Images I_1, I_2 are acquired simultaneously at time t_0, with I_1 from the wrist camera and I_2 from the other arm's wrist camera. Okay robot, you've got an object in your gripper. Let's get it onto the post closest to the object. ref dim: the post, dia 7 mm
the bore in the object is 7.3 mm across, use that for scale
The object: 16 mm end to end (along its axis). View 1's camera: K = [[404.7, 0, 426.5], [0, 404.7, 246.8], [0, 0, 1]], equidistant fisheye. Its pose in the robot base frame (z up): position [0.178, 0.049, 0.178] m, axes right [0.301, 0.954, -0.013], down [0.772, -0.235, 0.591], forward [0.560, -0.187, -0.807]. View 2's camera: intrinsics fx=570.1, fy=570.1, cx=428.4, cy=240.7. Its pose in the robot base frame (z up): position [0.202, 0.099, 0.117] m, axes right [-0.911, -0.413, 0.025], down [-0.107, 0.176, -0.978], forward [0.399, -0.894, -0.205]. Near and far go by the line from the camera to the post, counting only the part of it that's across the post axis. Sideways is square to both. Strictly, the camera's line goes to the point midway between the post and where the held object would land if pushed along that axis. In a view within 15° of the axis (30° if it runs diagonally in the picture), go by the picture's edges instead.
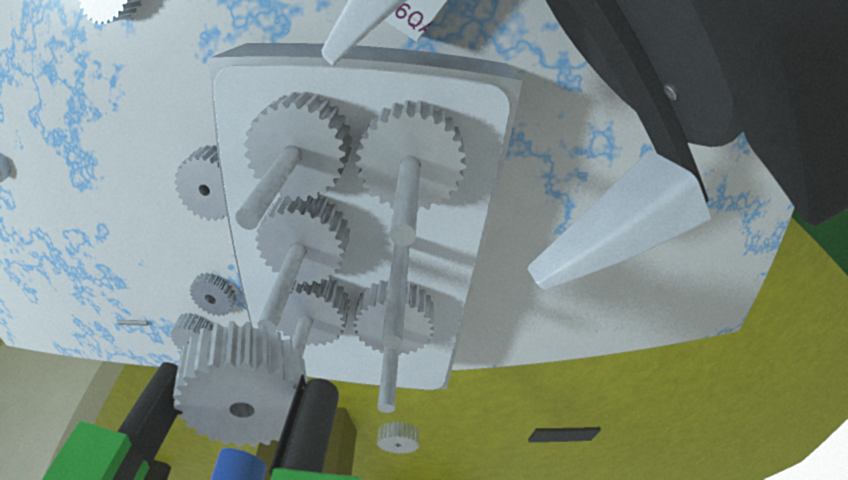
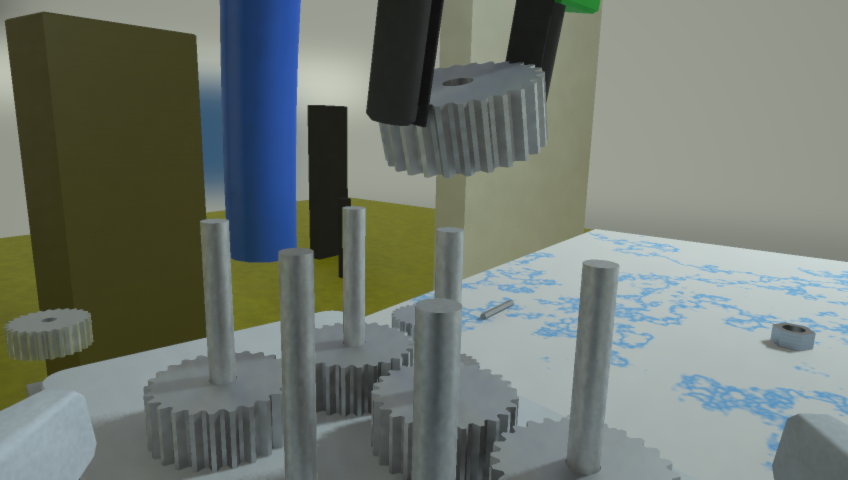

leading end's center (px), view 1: (242, 369)
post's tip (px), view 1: (266, 326)
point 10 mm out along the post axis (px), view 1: (258, 348)
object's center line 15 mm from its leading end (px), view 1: (241, 408)
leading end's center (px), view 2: (465, 146)
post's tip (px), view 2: (450, 229)
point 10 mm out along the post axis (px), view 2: (451, 190)
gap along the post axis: 21.1 mm
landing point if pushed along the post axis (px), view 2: (462, 230)
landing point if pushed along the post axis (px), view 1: (261, 320)
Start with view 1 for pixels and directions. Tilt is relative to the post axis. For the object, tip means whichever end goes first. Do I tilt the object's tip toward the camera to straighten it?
Yes.
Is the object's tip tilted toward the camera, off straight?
No.
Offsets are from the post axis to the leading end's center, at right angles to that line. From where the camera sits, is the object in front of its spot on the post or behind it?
in front
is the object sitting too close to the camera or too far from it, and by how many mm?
too close to the camera, 2.2 mm
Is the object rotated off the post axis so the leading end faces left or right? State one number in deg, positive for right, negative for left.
-14
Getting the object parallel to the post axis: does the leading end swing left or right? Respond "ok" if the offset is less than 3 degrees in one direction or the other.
right
